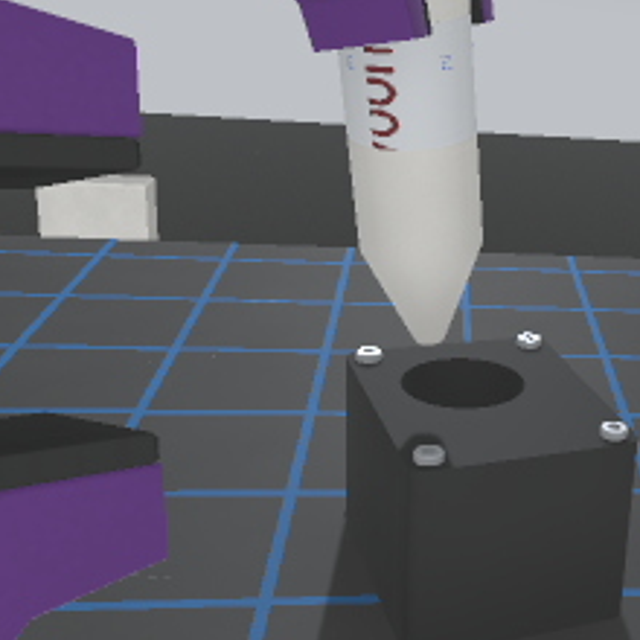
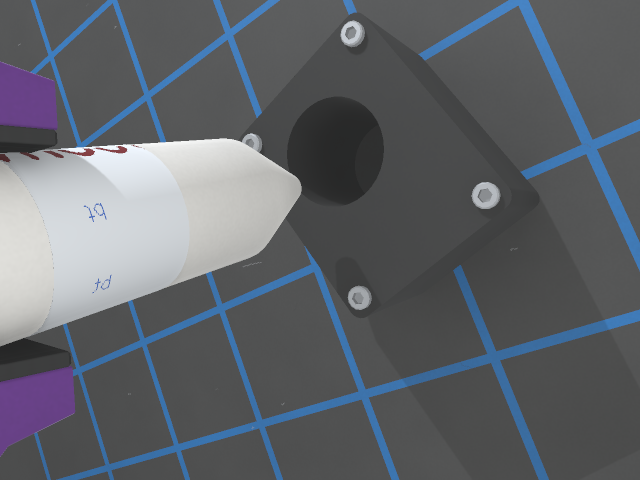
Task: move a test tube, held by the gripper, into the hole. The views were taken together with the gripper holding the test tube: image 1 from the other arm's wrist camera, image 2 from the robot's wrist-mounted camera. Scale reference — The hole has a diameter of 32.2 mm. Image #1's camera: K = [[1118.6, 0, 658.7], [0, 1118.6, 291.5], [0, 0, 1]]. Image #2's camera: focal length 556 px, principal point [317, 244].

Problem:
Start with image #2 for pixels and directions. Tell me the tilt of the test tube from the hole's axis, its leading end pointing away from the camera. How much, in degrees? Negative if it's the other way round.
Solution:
-1

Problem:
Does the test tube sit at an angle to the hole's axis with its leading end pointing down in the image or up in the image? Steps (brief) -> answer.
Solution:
Leading end at [290, 187]
50 mm back along its center line: [150, 216]
If it were straight, that would be at [156, 180]
The difference has a component of 37.5 px down in the image
At about 5.01 px/mm, that's 37.5 / 5.01 = 7.5 mm
Its back end leans asin(7.5 / 50) = 9° that way, so its leading end points up in the image
Final answer: Up

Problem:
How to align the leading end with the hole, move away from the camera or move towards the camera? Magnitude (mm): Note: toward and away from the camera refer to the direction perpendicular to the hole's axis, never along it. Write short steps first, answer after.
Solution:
Image #2: leading end at [290, 187], hole at [333, 152]
Image #1: leading end at [429, 337], hole at [463, 382]
Let g be the gap along the axis, d the offset away from image #2's camera, and s the offset downward in image #2
s ≈ 11.4 mm
In image #2 it looks 9.8 mm out along the axis: 0.47 g + 0.88 d - 0.06 s = 9.8
In image #1 it looks 10.8 mm out along the axis: 0.91 g + 0.2 d - 0.36 s = 10.8
Solving: g = 15.6 mm, d = 3.6 mm
Final answer: 3.6 mm towards

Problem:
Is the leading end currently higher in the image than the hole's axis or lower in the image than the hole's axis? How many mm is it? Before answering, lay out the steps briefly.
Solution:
Leading end at [290, 187], hole at [333, 152]
Gap along the axis ≈ 15.5 mm
Pushed straight in, it lands at [317, 189]
Its miss has a component of 38.6 px down in the image
Scale that way ≈ 3.4 px/mm
Offset = 38.6 / 3.4 = 11.4 mm
Final answer: 11.4 mm lower
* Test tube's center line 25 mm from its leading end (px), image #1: [422, 246]
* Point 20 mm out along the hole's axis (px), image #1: [466, 310]
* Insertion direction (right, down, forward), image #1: [-0.10, 0.94, 0.32]
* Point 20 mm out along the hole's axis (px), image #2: [297, 145]
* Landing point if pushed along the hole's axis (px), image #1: [427, 394]
